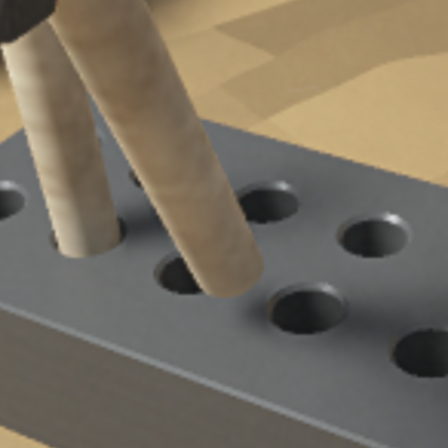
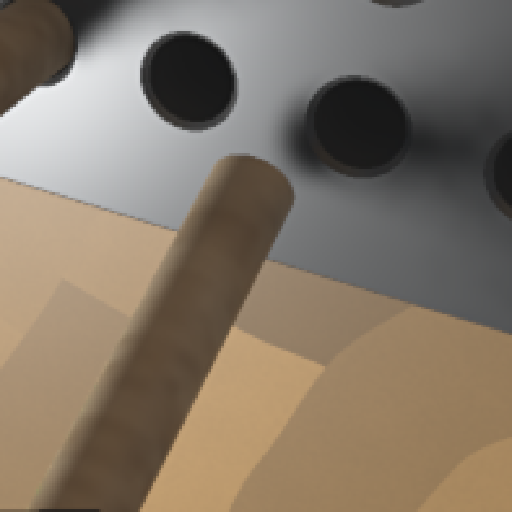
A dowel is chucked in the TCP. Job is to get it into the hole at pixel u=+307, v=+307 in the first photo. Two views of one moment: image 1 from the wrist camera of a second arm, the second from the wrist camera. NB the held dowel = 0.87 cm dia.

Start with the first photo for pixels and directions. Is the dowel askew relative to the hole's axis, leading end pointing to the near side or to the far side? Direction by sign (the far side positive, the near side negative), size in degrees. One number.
17

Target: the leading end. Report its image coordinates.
(229, 268)

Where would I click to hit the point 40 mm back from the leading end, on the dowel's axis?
(106, 27)

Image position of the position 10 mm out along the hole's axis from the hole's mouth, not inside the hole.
(301, 244)

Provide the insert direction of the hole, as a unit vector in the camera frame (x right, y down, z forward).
[0.01, 0.70, 0.71]

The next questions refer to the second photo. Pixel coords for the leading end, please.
(252, 187)

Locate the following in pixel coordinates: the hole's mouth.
(357, 127)

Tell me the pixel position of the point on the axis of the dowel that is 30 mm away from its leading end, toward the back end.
(131, 418)

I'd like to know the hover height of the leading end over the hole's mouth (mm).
7.5 mm

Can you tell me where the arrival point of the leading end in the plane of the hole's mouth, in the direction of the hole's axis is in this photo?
(278, 156)

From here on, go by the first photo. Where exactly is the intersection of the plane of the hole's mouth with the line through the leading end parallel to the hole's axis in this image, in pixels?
(237, 315)

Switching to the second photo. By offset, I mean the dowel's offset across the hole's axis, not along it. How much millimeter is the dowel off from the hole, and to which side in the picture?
7.6 mm to the left

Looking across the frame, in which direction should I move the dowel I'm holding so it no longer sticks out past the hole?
To the right.
